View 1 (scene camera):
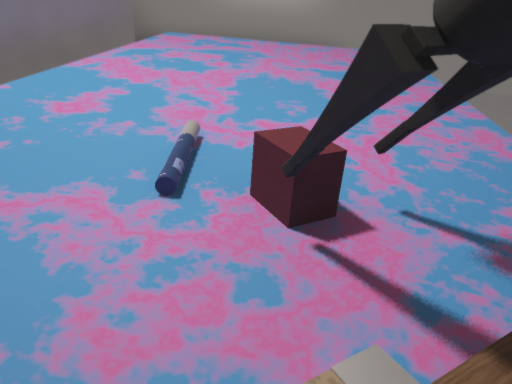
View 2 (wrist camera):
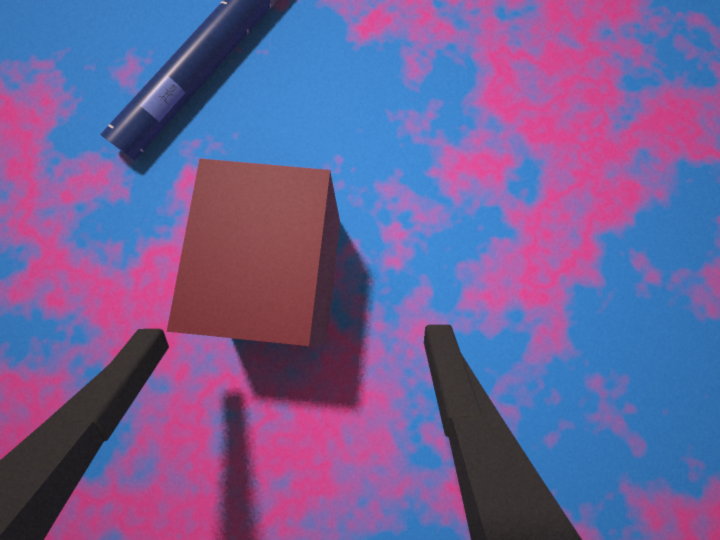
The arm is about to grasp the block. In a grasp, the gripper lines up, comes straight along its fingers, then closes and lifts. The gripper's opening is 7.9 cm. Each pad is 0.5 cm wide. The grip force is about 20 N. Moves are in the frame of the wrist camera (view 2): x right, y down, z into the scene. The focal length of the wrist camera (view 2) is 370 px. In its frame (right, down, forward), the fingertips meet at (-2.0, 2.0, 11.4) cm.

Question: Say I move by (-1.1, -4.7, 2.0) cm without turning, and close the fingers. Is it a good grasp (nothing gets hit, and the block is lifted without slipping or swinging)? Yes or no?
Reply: Yes

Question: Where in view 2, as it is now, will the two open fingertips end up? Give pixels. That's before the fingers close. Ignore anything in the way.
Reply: (164, 197) and (383, 193)

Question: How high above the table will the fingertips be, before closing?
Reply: 3.4 cm
